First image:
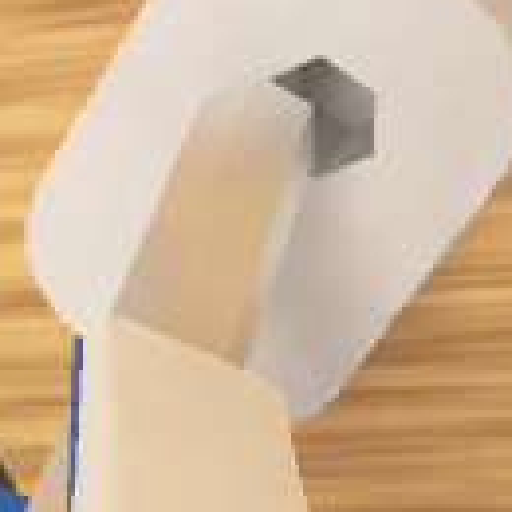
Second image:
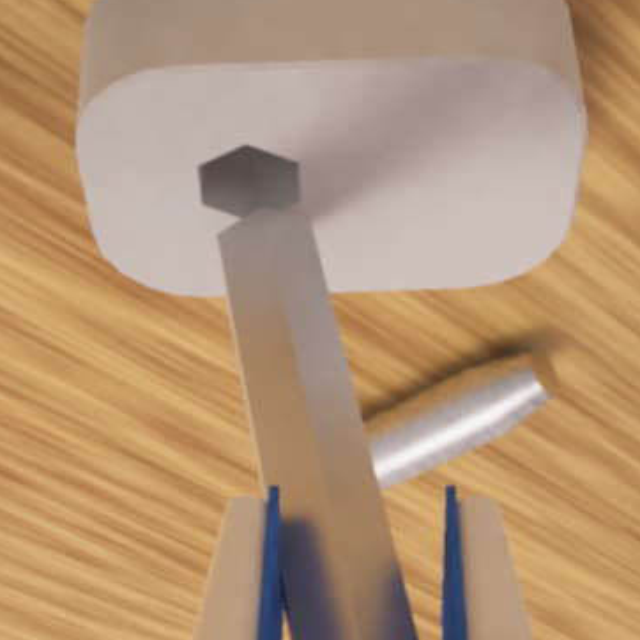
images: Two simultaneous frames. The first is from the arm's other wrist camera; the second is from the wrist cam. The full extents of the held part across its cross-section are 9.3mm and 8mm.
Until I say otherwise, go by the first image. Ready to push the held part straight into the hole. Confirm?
Not yet. Tilt the held part's tail end 5 degrees left and 12 degrees up in the image, pivoting on its leading end. Move the held part 3.3 mm right and 0.6 mm down in the image. Then push it straight in.
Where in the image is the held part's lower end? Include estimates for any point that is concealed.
(260, 123)
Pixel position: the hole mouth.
(318, 118)
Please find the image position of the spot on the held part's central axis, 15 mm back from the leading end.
(214, 243)
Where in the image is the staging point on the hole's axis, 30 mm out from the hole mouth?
(192, 285)
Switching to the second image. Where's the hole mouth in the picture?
(249, 184)
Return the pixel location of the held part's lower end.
(264, 245)
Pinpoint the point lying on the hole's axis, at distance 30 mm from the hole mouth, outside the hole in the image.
(251, 483)
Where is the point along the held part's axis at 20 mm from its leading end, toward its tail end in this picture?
(301, 409)
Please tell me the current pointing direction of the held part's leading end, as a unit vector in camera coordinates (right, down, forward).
[-0.18, -0.70, 0.69]
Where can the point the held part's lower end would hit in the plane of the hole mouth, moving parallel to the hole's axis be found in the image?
(264, 208)
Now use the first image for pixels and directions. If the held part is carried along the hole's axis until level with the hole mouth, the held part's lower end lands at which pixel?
(275, 105)
